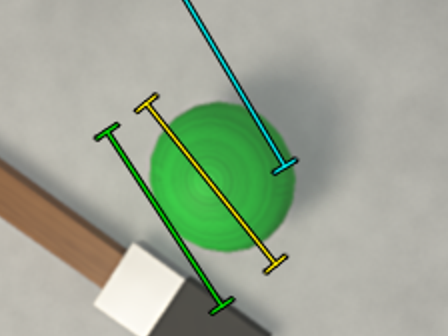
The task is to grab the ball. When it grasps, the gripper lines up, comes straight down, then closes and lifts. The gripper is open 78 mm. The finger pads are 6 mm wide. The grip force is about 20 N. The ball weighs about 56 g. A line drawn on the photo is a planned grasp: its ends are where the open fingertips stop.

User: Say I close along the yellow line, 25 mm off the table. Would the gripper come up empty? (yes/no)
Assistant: no
